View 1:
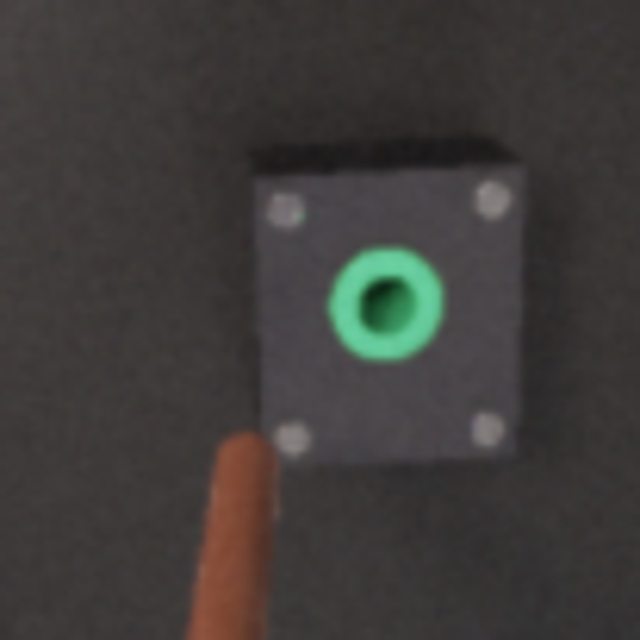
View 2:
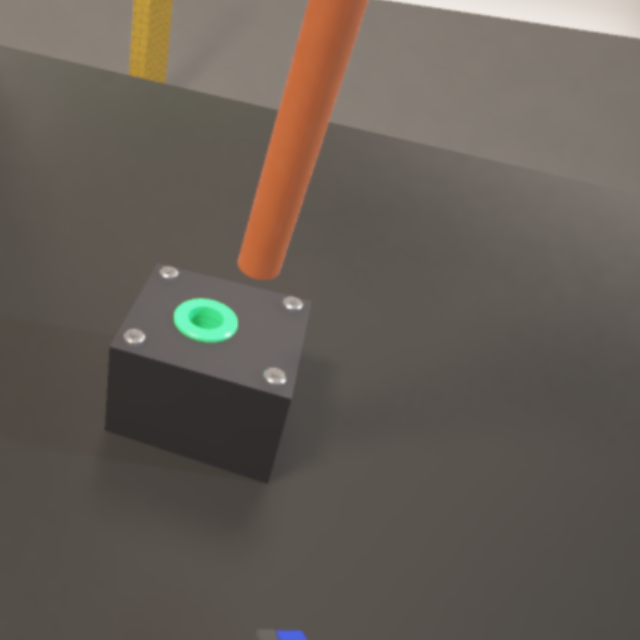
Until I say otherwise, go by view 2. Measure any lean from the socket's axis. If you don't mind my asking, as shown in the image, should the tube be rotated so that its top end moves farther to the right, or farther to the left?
Its top end should move 3.6° farther to the left.
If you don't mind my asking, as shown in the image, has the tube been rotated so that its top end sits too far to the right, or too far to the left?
Its top end sits 3.6° too far to the right.
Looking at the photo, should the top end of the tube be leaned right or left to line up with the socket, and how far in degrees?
Left, 3.6°
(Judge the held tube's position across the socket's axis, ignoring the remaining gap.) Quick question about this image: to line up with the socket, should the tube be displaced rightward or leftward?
It should be displaced leftward.
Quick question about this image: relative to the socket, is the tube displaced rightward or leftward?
It's displaced rightward.
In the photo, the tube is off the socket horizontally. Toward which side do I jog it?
The left side
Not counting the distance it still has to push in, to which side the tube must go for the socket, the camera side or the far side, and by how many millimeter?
To the far side, 28 mm.
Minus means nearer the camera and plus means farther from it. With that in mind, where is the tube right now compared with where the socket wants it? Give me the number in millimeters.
-28 mm
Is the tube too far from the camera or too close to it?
Too close to the camera, by 28 mm.
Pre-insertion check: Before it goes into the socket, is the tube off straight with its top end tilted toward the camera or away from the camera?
Its top end is tilted 5.4° toward the camera.
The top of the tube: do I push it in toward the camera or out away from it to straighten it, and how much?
Out away from the camera, 5.4 degrees
